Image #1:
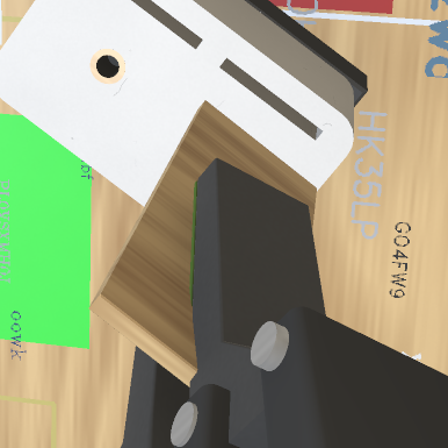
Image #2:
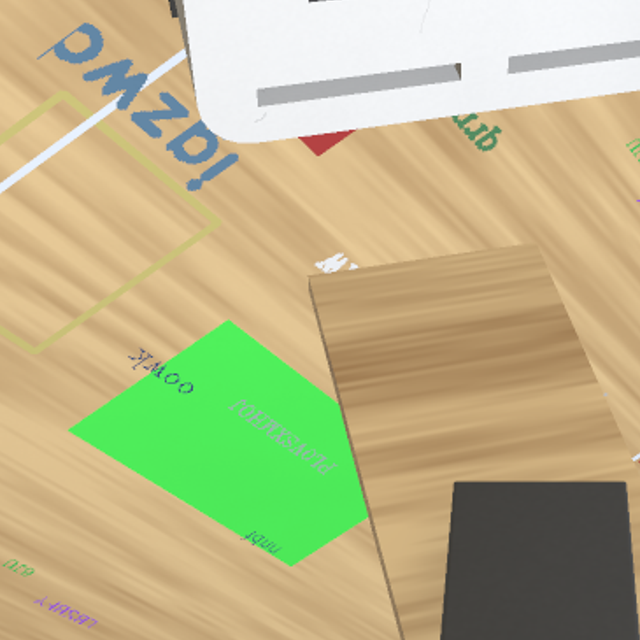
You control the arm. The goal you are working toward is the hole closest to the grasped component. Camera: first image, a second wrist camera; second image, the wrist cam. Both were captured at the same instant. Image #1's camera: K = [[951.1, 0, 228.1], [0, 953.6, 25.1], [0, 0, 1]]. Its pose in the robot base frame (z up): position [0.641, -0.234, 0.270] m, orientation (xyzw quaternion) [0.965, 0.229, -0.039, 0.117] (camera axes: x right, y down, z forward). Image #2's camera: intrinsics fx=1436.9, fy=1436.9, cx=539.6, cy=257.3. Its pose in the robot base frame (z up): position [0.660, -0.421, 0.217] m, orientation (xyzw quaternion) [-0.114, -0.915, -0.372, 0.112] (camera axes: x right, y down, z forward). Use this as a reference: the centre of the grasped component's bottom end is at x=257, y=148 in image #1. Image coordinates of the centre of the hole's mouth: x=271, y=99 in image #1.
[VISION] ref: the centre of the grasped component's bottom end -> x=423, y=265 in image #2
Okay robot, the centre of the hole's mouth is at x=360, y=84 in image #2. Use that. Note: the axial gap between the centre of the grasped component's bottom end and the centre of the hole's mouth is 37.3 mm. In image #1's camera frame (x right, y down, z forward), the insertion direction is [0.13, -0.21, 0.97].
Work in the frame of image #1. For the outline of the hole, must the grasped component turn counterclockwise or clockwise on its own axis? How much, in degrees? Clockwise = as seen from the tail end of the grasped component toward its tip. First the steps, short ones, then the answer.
Across its tip, its midline runs from x=201, y=104 to x=313, y=192
Matched to the hole, that would run from x=200, y=105 to x=314, y=191
So it's rolled about 1° clockwise
Answer: Counterclockwise, 1°

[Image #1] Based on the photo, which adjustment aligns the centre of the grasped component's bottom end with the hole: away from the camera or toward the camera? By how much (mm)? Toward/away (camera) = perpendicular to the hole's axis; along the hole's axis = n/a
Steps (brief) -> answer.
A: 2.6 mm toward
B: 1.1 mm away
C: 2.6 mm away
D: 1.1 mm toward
Image #1: tip at x=257, y=148, hole at x=271, y=99
Image #2: tip at x=423, y=265, hole at x=360, y=84
Let g be the gap along the axis, d the offset away from image #1's camera, and s the offset to the right in image #1
s ≈ 0.2 mm
In image #1 it looks 10.1 mm out along the axis: 0.3 g + 0.96 d = 10.1
In image #2 it looks 23.1 mm out along the axis: 0.6 g - 0.8 d + 0.1 s = 23.1
Solving: g = 37.1 mm, d = -1.1 mm
Answer: B
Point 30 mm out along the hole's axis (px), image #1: x=258, y=140
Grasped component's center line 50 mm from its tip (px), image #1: x=223, y=260
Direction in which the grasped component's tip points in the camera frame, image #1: [0.13, -0.21, 0.97]
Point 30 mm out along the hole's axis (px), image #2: x=409, y=220
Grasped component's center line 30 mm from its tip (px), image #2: x=488, y=448
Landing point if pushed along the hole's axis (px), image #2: x=362, y=90
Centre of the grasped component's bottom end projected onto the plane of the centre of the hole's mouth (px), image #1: x=273, y=95
